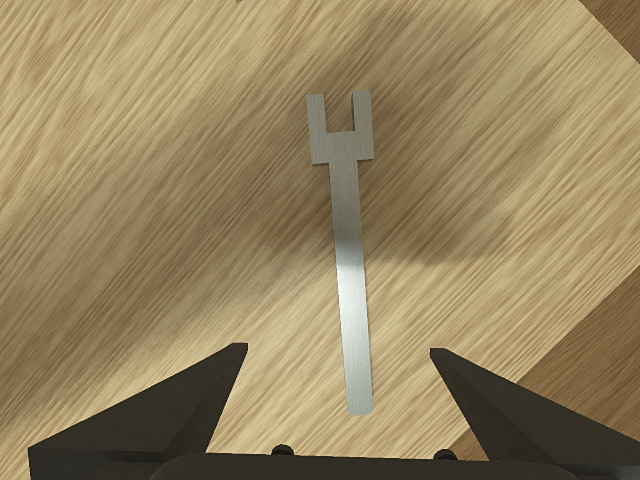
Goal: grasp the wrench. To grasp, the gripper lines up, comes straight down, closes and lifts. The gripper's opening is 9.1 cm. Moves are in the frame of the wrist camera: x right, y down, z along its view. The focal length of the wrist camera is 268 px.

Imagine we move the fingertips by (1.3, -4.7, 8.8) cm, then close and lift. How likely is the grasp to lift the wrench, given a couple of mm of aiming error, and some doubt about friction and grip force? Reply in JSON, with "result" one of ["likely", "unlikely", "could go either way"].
{"result": "likely"}

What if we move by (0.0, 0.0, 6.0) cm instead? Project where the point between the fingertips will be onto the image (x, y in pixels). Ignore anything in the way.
(332, 315)

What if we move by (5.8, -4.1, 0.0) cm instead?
(453, 266)

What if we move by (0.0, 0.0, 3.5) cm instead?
(334, 326)

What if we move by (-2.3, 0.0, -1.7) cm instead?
(289, 364)

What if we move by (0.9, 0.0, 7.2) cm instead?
(343, 311)

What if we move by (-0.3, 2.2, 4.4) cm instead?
(329, 355)

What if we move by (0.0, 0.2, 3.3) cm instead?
(334, 330)

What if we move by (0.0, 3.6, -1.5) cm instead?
(341, 443)
